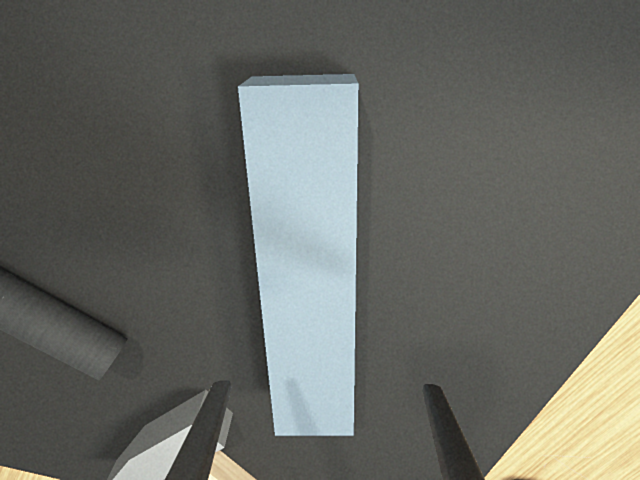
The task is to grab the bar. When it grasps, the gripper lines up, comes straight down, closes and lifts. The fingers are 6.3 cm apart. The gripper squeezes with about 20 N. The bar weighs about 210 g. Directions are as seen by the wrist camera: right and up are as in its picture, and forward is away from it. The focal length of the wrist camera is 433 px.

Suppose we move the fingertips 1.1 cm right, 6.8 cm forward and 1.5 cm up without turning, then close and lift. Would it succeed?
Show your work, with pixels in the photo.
Open fingertips: [282, 307] and [412, 308]
Their height above the table: 1.9 cm
Way in: a finger hits the bar at [278, 317].
Answer: No.

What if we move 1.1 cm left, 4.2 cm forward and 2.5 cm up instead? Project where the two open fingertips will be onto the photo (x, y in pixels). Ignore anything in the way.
[225, 293] and [373, 295]

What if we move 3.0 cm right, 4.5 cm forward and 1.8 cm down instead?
[321, 392] and [467, 394]

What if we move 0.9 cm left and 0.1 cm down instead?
[204, 387] and [395, 391]

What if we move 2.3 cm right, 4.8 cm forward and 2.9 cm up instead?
[305, 282] and [448, 284]

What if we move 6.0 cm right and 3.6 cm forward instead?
[395, 355] and [549, 358]

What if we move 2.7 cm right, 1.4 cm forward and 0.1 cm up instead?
[314, 368] and [490, 371]

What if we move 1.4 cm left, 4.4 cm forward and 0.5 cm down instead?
[220, 361] and [366, 363]
